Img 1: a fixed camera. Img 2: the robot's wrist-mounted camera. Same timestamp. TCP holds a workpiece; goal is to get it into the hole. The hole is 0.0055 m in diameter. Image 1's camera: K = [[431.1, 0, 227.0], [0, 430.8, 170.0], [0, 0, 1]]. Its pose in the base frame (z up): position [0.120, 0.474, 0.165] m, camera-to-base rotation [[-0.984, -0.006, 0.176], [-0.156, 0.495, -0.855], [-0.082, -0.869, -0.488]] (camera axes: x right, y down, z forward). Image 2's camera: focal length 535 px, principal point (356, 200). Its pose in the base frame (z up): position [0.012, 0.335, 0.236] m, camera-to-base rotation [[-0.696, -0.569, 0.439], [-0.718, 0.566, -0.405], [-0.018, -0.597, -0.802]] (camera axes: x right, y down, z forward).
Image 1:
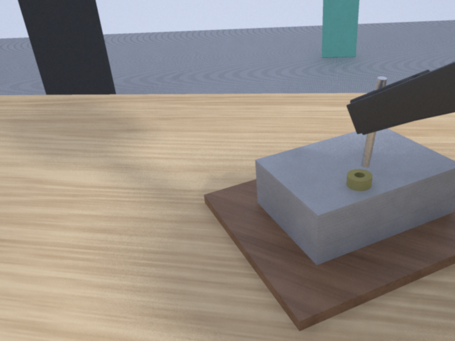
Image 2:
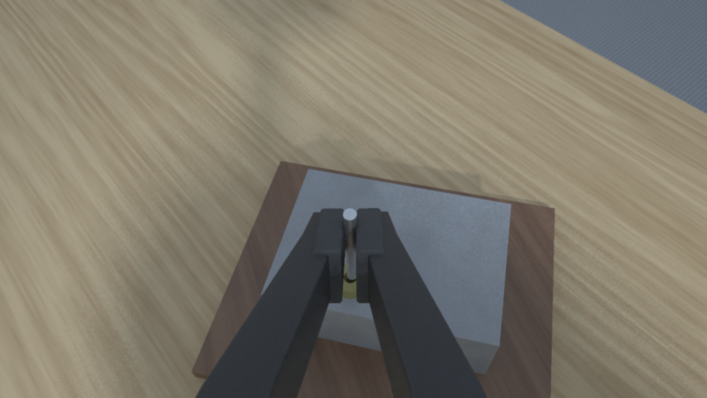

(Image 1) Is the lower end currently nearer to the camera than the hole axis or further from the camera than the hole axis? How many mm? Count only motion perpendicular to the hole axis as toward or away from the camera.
0.6 mm nearer
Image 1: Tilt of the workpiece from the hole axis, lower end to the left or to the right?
left
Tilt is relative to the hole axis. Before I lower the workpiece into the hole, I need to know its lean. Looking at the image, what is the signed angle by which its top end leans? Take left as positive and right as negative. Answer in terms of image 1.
-5°
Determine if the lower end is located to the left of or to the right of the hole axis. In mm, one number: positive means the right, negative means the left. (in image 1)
2.4
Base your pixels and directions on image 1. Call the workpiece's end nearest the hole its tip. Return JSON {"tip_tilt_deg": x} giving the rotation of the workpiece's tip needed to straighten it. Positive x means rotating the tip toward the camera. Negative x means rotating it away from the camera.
{"tip_tilt_deg": 3}
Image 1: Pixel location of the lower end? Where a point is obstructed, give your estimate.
(365, 165)
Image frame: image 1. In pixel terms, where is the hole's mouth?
(359, 174)
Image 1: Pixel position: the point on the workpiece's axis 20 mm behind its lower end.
(371, 131)
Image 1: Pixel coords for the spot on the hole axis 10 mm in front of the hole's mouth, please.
(360, 158)
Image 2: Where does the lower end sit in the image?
(352, 274)
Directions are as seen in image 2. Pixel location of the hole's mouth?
(350, 277)
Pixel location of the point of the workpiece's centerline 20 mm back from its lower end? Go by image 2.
(351, 252)
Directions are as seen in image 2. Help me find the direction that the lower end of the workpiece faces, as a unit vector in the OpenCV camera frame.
[0.01, 0.51, 0.86]
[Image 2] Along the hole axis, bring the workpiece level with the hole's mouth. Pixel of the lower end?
(352, 282)
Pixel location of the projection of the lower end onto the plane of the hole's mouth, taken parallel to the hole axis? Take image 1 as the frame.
(364, 175)
